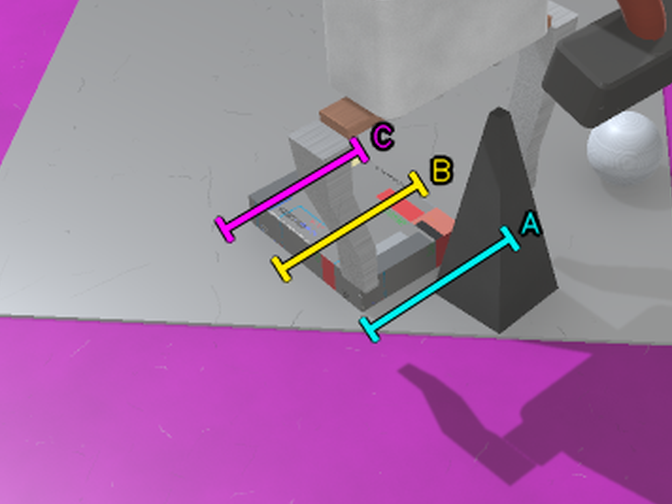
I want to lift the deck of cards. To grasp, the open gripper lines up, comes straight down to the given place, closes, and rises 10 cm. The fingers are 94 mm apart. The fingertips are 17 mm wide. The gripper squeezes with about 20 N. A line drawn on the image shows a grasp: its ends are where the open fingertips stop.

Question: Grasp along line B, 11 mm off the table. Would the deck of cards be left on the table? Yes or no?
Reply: No
